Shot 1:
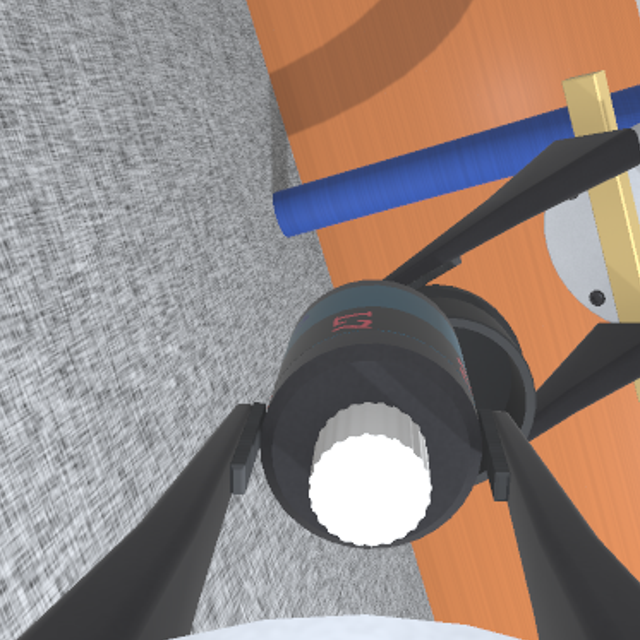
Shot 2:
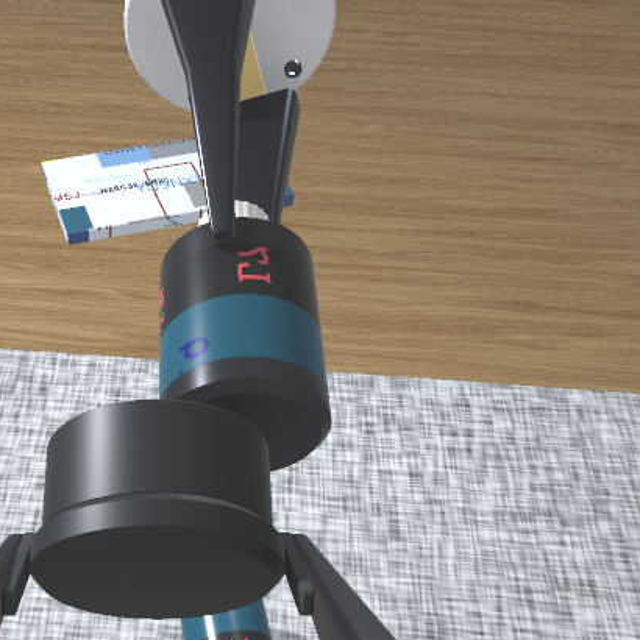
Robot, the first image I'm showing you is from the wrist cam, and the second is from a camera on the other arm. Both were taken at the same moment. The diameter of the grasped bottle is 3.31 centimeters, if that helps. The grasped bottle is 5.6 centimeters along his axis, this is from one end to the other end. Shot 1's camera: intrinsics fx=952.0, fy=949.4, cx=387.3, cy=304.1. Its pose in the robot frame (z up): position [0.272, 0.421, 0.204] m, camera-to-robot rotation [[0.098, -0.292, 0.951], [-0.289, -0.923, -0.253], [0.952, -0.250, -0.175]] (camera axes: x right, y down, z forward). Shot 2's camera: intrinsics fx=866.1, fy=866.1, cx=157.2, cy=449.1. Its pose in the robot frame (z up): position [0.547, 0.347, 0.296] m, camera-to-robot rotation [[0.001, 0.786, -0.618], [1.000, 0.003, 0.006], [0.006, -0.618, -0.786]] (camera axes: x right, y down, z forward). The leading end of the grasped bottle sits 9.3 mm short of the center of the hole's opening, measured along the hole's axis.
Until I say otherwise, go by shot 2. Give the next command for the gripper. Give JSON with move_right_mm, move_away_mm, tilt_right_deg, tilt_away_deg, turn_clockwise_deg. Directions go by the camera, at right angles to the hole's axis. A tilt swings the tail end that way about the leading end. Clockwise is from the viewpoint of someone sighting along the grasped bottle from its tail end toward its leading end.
{"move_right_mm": -16.2, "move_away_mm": -11.6, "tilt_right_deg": 0, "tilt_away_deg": -4, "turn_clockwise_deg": 0}
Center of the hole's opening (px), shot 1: (443, 406)
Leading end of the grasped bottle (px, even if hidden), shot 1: (373, 360)
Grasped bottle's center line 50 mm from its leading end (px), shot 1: (370, 472)
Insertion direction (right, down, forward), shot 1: [-0.07, -0.24, 0.97]
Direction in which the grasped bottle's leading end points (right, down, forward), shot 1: [0.00, -0.26, 0.97]
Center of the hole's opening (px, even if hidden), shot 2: (157, 454)
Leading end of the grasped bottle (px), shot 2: (245, 437)
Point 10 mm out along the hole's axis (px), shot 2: (157, 405)
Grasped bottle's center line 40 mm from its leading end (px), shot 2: (236, 281)
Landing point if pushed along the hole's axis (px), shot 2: (247, 480)
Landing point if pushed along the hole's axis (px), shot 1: (371, 347)
